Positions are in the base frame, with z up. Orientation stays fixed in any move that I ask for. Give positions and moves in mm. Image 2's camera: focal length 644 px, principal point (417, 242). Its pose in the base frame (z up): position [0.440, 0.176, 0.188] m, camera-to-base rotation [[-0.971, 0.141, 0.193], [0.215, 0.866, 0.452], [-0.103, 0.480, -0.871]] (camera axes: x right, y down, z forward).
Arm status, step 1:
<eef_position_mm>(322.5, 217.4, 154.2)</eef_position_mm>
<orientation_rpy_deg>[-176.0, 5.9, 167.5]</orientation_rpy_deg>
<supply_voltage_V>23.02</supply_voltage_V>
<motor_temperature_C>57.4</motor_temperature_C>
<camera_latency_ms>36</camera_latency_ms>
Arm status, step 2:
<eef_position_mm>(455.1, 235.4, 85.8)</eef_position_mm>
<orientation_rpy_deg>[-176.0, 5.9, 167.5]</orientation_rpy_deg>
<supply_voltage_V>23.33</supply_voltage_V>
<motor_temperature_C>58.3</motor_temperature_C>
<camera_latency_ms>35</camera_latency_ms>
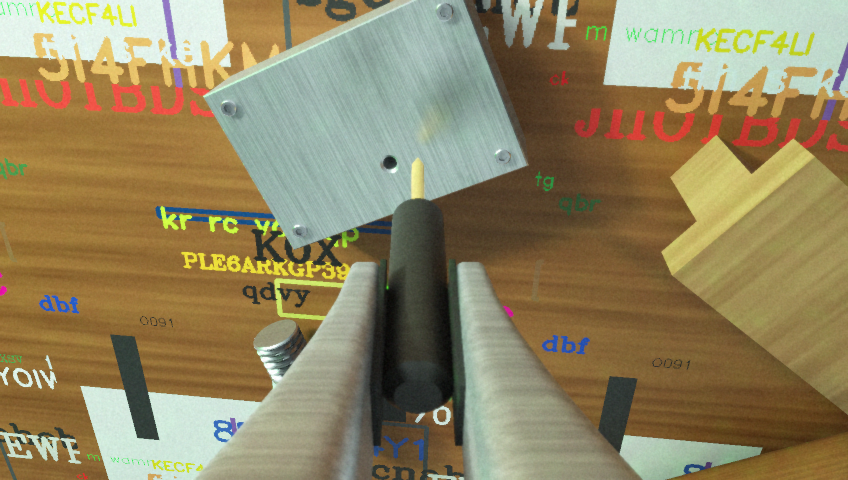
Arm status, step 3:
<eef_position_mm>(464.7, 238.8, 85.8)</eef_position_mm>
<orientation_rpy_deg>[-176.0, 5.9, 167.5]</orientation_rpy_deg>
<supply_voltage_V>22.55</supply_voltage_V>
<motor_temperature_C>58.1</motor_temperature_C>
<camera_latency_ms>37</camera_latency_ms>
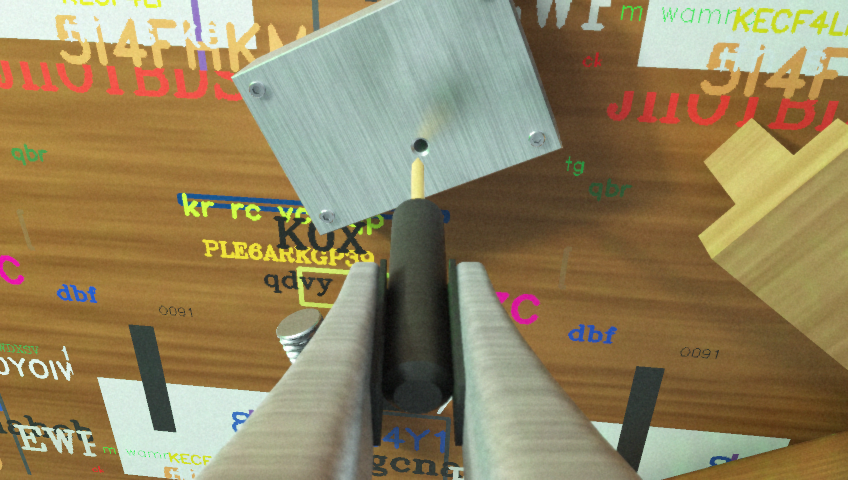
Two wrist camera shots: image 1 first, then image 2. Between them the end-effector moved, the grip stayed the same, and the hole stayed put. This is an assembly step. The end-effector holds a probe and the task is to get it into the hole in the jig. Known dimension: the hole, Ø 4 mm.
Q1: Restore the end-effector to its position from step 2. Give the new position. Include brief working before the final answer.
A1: Now at (464.7, 238.8, 85.8)
Move by (-9.6, -3.4, 0.0)
x: 464.7 - 9.6 = 455.1
y: 238.8 - 3.4 = 235.4
z: 85.8 + 0.0 = 85.8
Answer: (455.1, 235.4, 85.8)
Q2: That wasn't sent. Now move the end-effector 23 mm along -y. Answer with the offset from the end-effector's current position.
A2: (0.0, -23.0, 0.0)
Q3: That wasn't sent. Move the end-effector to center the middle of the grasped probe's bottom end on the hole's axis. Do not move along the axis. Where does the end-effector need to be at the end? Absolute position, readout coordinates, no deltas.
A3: (464.4, 237.9, 85.8)
